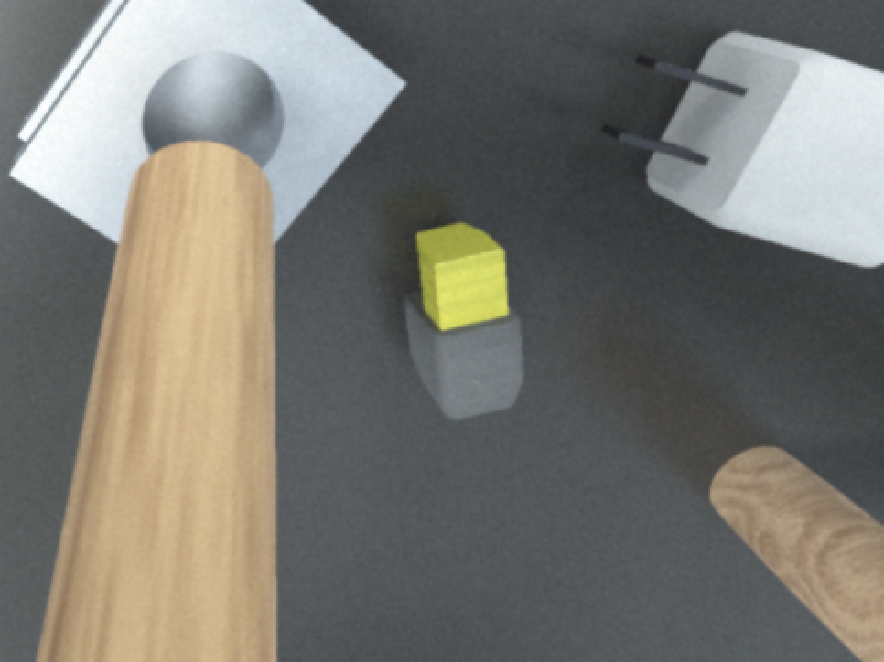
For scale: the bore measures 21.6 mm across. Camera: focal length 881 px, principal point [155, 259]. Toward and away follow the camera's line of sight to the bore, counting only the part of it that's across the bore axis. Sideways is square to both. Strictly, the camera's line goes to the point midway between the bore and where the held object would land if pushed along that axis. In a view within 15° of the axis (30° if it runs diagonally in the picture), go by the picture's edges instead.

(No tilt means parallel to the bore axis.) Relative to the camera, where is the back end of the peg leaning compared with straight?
Away from the camera
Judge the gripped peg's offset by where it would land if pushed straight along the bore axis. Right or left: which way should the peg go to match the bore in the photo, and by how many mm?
Right, 5.1 mm
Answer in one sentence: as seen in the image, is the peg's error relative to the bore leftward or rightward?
Its error is leftward.
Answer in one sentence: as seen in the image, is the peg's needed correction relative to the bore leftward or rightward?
Its needed correction is rightward.
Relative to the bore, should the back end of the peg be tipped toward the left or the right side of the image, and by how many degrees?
Toward the right side, 16.0 degrees
